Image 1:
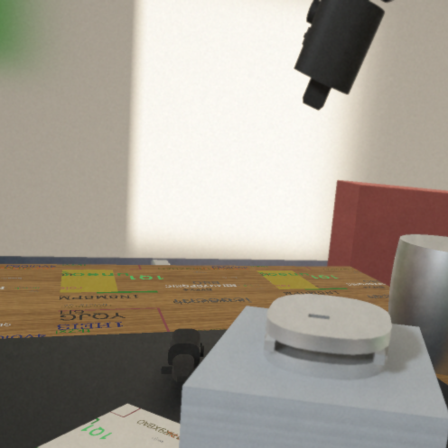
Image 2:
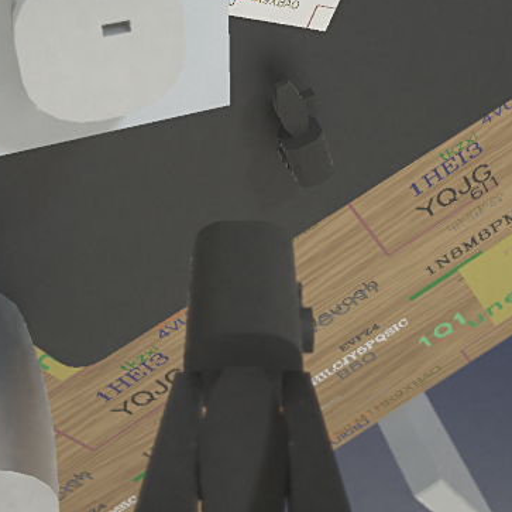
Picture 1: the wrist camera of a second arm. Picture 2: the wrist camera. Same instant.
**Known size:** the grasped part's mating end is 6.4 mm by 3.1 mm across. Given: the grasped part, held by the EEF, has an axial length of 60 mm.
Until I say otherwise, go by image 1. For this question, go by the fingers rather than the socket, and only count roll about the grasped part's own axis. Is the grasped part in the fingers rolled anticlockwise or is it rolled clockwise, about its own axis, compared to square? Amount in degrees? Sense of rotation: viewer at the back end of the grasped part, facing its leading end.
0 degrees
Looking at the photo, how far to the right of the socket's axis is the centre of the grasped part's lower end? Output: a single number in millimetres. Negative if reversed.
-9.1
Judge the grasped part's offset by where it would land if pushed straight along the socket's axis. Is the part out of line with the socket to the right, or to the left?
left
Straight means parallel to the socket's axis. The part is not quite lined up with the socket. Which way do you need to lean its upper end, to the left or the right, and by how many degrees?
To the left, 18°
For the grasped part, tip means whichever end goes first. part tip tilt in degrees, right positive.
-18
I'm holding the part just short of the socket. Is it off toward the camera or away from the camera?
It's off away from the camera.
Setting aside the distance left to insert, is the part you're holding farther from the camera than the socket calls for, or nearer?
Farther
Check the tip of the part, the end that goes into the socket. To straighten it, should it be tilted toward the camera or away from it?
Toward the camera
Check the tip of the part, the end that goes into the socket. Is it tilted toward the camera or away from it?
Away from it
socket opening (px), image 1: [319, 316]
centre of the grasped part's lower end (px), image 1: [311, 106]
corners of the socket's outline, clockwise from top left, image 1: [308, 313], [329, 316], [329, 319], [307, 316]
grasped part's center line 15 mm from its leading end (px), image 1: [332, 57]
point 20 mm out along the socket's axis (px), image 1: [326, 253]
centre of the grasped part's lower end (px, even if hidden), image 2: [243, 227]
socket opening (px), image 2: [116, 28]
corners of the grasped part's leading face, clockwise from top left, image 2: [229, 221], [257, 221], [256, 232], [229, 232]
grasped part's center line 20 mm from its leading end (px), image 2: [243, 312]
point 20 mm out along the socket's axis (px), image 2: [135, 79]
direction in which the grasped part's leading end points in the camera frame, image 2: [0.00, -0.45, 0.89]
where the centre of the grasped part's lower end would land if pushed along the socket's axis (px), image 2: [157, 35]
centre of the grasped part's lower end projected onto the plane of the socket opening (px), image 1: [290, 309]
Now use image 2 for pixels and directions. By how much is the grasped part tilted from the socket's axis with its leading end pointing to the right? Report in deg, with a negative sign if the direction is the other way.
16
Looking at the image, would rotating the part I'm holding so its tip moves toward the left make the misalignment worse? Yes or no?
No
